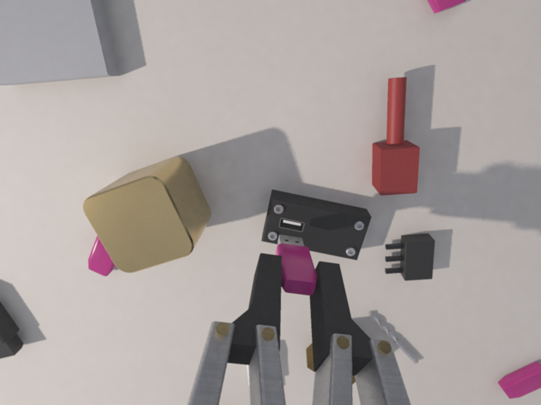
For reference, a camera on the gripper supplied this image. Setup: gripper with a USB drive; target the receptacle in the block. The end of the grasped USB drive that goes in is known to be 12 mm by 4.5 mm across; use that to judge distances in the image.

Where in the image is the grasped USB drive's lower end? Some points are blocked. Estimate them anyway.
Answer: (289, 239)
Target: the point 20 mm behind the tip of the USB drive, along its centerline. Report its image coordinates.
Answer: (294, 260)
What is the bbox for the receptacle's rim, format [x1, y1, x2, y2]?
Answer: [279, 218, 304, 231]
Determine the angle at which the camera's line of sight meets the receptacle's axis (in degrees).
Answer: 24
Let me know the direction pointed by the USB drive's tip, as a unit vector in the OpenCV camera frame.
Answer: [-0.05, -0.37, 0.93]
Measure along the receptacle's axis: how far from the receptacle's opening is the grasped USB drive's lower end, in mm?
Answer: 11.4 mm
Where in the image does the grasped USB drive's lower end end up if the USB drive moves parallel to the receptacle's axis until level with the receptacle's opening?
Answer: (289, 230)
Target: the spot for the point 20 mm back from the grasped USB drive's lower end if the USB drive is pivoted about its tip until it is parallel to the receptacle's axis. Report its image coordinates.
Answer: (290, 259)
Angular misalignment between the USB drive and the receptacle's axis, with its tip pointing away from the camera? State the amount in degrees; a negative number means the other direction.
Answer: -1
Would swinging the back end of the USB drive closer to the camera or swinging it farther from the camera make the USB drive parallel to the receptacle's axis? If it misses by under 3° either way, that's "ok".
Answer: ok
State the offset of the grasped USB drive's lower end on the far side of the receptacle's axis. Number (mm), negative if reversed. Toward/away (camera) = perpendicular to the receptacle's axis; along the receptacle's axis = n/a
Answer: 3.2
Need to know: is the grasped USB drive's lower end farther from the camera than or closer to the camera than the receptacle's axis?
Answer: farther
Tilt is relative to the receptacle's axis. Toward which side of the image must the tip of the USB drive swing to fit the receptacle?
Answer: Right
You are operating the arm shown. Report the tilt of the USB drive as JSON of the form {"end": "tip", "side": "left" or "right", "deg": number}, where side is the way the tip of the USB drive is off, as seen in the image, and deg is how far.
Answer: {"end": "tip", "side": "left", "deg": 5}
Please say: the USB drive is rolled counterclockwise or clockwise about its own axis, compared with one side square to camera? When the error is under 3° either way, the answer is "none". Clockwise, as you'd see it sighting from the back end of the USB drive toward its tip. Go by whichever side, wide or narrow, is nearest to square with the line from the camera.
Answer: clockwise
